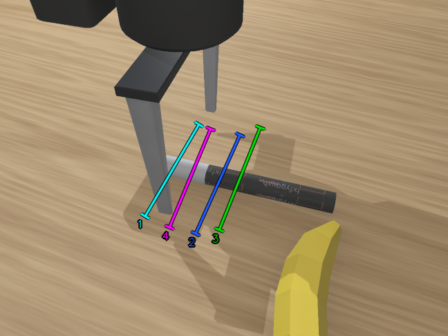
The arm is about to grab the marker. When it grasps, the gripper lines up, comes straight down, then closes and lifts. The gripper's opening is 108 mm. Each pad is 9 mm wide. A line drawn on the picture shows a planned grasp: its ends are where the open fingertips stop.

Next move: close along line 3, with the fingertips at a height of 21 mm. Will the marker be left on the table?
Yes.
